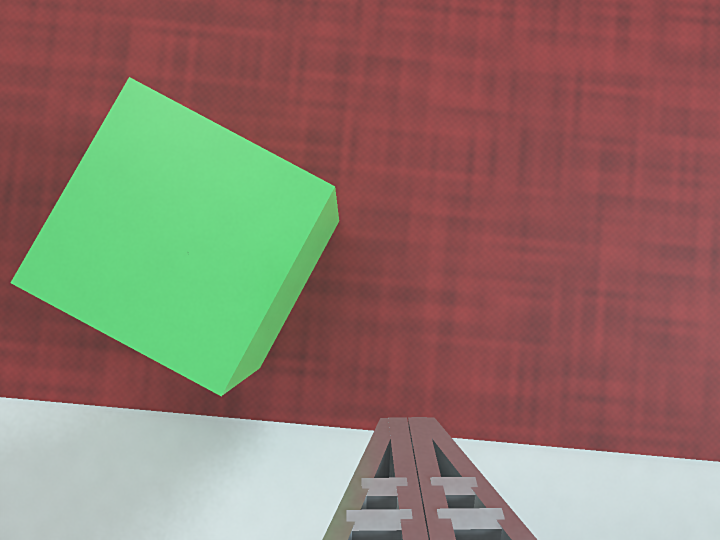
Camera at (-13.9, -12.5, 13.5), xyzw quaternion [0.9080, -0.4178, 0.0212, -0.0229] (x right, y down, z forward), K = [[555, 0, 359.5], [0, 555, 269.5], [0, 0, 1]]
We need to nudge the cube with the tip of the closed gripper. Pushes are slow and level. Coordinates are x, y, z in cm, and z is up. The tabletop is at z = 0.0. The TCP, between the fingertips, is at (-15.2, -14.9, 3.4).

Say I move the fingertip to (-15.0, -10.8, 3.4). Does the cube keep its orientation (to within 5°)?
Yes

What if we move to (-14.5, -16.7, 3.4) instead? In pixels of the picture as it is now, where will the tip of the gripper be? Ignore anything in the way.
(506, 484)
